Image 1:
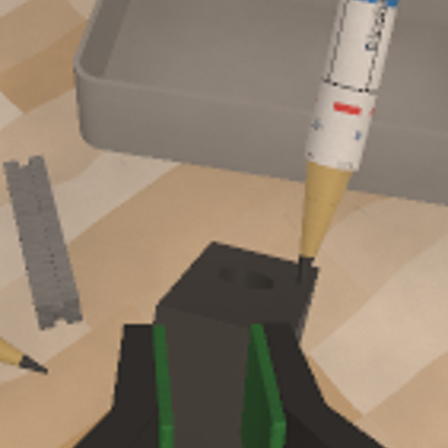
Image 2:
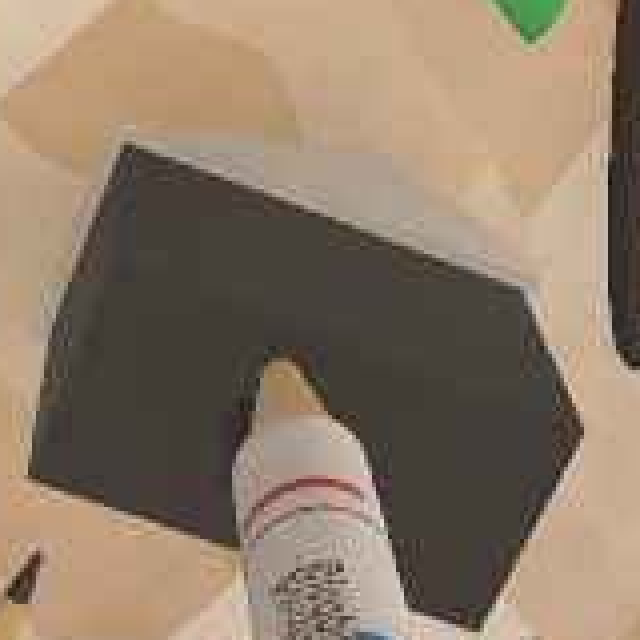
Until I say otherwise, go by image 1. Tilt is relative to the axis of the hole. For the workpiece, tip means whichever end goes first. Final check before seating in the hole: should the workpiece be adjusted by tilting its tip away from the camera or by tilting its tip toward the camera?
It should be adjusted by tilting its tip 2° toward the camera.

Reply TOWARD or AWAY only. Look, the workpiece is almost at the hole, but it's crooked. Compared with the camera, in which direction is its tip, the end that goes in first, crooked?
AWAY

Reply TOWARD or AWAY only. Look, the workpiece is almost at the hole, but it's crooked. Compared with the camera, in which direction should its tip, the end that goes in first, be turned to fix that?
TOWARD

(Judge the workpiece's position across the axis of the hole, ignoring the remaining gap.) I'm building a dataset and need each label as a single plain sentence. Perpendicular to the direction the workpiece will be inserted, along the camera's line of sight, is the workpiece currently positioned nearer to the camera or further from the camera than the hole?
It is positioned further from the camera.

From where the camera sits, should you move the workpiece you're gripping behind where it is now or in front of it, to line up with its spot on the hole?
In front

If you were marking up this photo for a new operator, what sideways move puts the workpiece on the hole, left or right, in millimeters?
Left, 15.1 mm

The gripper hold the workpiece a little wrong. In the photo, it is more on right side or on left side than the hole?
Right side
